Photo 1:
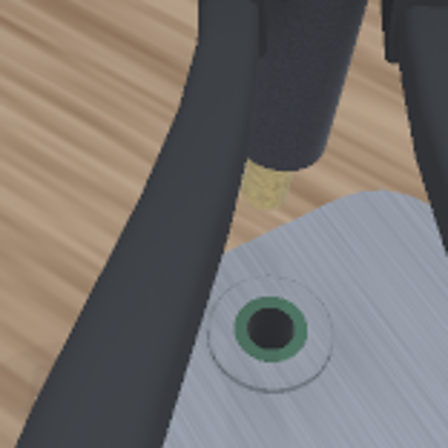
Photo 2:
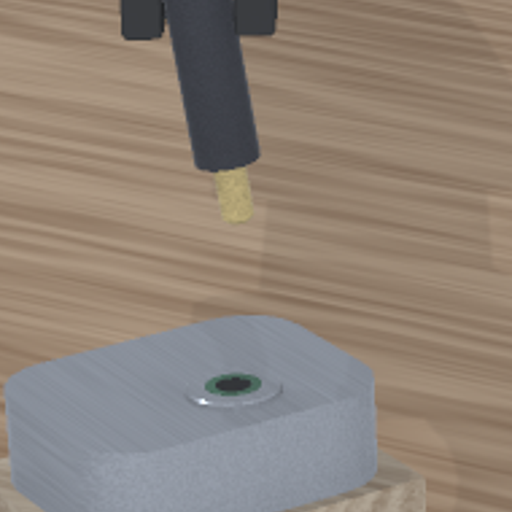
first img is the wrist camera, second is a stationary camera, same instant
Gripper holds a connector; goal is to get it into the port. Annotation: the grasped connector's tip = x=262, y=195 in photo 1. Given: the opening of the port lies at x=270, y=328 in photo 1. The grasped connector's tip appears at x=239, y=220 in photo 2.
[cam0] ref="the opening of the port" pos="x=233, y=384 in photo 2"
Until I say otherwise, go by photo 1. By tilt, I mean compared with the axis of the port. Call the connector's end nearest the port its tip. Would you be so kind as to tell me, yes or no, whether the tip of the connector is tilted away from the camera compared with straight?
No
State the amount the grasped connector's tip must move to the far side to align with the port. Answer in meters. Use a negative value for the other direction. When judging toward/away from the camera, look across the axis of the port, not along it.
0.001
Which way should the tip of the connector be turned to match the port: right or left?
Right
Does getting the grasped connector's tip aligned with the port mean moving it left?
No
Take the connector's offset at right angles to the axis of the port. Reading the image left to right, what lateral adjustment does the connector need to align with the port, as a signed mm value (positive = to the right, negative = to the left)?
+2 mm
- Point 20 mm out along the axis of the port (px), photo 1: x=278, y=234
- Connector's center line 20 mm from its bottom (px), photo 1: x=292, y=77
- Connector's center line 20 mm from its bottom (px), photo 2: x=218, y=108
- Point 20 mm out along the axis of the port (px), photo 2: x=227, y=274
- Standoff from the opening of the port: 0.029 m
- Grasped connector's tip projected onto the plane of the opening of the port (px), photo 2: x=247, y=381
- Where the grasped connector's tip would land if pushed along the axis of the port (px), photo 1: x=252, y=336
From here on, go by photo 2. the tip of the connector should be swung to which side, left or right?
left
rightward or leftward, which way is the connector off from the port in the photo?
rightward
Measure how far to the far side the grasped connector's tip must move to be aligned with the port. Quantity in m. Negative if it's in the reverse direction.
-0.001
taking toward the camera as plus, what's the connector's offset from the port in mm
-1 mm
